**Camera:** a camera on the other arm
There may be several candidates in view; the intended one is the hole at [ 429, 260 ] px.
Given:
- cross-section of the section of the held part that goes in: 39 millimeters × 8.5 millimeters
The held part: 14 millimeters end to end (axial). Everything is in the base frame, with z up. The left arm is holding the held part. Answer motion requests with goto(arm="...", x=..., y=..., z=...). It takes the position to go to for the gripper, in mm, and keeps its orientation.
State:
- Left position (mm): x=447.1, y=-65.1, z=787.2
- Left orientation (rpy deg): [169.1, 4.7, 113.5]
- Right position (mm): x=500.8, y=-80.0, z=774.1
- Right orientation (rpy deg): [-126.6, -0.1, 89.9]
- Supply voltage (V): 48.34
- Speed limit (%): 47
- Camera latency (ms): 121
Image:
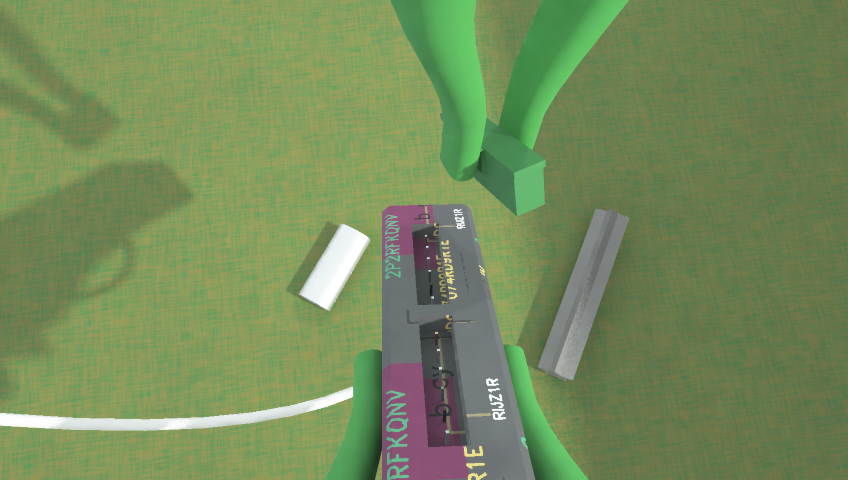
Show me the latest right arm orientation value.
[-126.6, -0.1, 89.9]
